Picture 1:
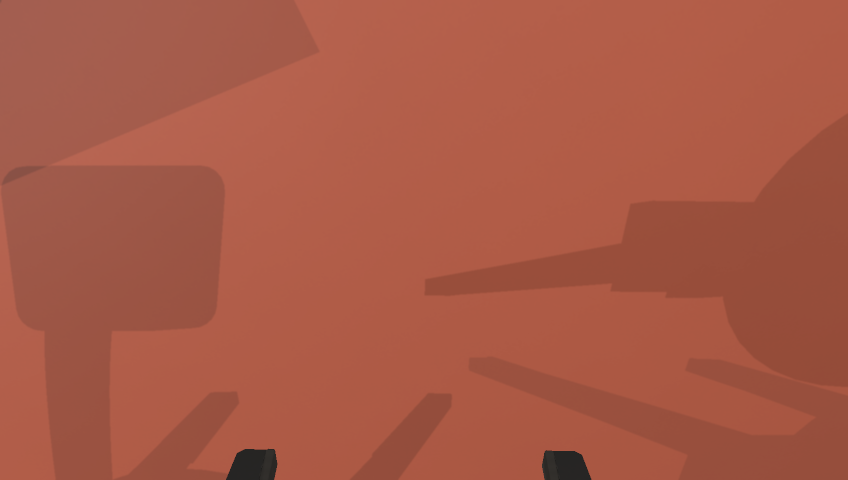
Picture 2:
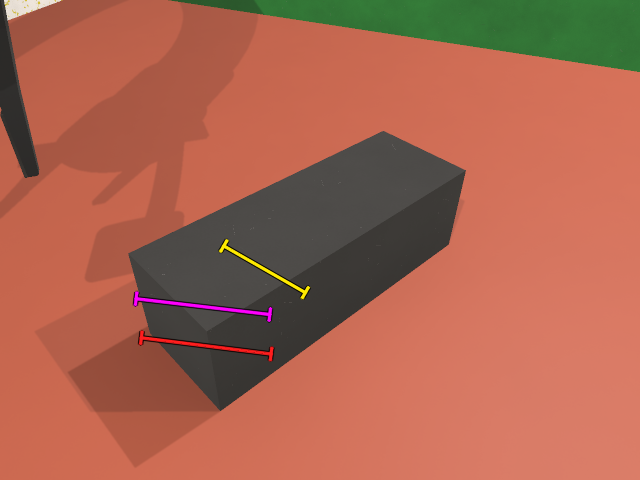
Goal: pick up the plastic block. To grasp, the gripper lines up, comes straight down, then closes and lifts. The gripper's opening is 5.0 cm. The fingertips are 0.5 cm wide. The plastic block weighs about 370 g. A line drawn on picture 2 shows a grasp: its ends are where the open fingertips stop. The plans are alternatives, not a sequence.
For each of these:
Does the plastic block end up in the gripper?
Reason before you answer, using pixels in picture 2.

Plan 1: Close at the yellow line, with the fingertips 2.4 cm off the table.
Open fingertips: [223, 245] and [305, 292]
Way in: a finger hits the plastic block at [304, 254].
Answer: No.

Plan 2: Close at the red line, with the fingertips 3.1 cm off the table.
Open fingertips: [141, 337] and [271, 353]
Way in: clear.
The fingers overlap it by 1.7 cm from their tips.
They meet a corner or a slope.
That's too steep for friction to hold.
Answer: No.
